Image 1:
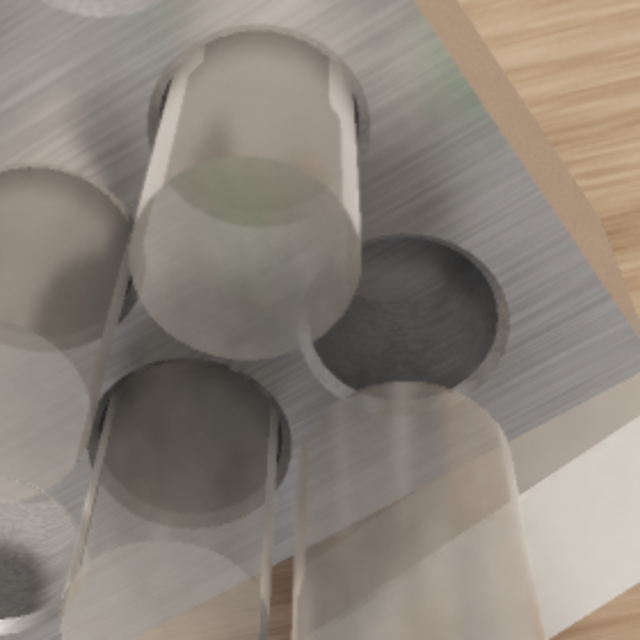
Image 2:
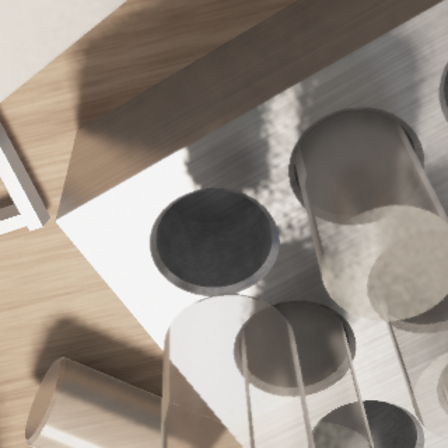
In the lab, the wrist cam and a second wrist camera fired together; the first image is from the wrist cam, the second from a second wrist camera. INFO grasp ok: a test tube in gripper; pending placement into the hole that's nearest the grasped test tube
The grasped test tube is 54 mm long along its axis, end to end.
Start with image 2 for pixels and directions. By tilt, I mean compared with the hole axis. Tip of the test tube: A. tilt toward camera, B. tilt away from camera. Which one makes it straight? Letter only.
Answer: A
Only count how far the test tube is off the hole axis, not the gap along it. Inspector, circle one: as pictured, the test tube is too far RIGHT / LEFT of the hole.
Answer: Right
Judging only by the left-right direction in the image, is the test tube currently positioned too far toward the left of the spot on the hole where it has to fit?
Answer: No
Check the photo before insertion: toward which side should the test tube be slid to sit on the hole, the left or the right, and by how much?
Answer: The left, 1 mm
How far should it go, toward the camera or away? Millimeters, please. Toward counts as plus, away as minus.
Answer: +1 mm
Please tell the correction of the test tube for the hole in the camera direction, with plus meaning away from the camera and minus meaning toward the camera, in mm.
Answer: -1 mm
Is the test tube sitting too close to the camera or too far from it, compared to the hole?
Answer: Too far
